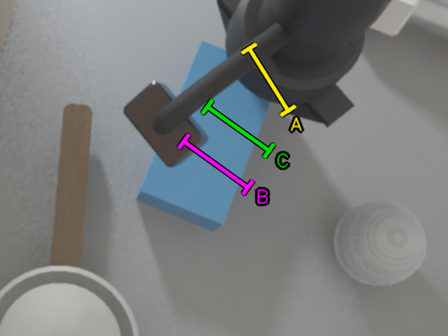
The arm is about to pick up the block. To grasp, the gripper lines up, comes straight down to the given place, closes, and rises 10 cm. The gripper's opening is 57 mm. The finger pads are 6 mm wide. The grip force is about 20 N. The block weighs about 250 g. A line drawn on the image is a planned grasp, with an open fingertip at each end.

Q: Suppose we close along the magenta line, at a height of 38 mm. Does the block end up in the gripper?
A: No.
